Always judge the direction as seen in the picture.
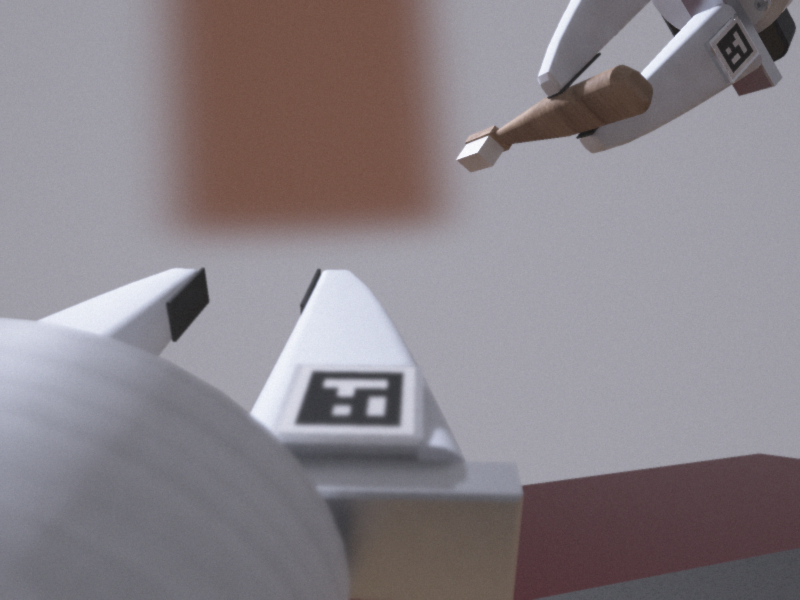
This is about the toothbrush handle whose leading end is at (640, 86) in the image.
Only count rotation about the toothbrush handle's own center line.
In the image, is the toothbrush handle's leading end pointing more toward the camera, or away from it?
Toward
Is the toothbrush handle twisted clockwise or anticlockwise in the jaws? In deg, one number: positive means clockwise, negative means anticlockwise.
-10.2
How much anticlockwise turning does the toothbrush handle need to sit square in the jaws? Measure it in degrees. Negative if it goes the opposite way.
-10.2
